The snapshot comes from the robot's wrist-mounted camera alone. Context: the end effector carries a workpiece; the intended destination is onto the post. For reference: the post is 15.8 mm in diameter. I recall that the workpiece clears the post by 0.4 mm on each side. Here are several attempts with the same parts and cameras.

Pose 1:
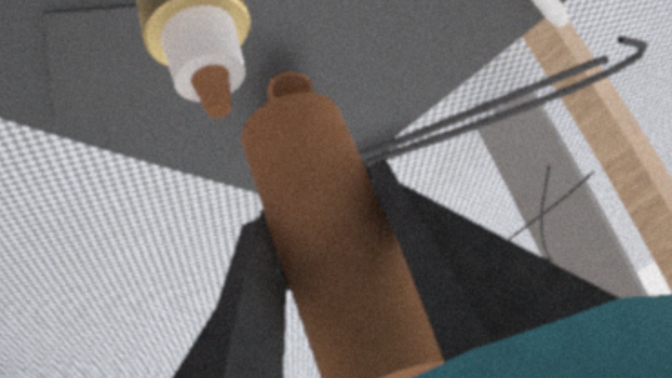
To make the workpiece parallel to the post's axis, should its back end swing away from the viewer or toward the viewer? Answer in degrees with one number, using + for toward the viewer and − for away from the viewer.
-4
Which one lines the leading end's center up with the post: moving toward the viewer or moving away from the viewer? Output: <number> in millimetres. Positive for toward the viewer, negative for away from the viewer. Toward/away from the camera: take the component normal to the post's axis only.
+10

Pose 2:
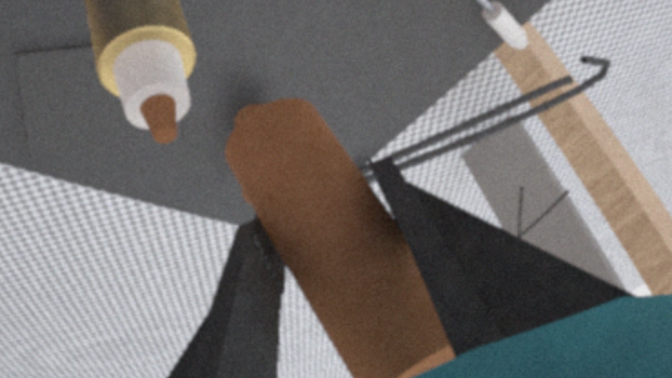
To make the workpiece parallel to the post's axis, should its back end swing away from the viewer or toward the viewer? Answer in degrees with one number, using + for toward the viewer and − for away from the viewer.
-2
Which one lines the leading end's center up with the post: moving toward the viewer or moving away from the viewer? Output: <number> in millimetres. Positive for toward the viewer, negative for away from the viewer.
0

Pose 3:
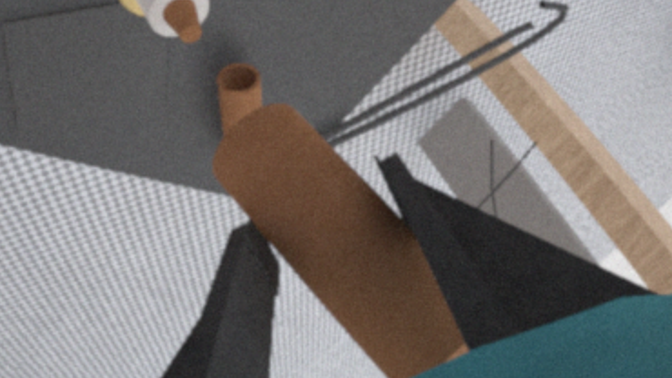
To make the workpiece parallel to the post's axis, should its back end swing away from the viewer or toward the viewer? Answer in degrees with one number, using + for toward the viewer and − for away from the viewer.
+4
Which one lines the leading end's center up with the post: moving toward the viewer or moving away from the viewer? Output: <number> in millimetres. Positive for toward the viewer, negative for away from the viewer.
+6

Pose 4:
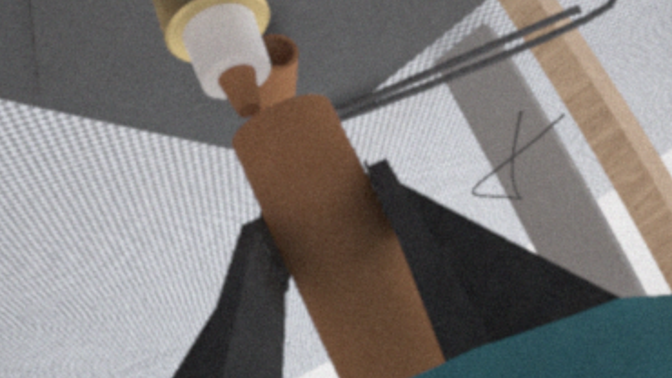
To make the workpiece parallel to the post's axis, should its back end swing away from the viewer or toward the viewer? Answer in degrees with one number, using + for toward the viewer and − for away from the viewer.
+8
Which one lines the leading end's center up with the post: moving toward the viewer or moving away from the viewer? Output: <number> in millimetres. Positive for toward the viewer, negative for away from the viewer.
+2

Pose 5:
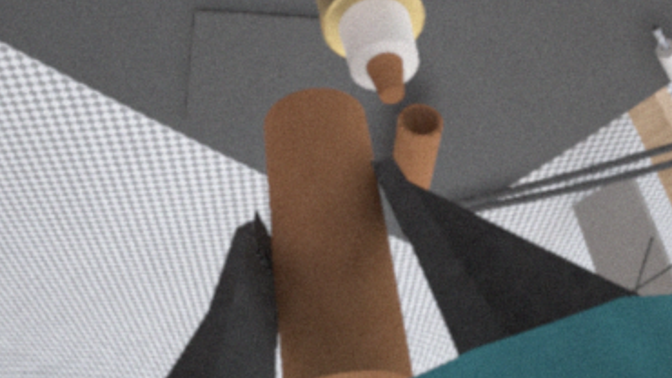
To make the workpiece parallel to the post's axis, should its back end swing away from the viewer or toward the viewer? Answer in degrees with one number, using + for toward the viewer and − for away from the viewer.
-1
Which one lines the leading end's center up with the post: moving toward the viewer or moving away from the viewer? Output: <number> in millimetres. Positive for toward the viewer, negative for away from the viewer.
+3
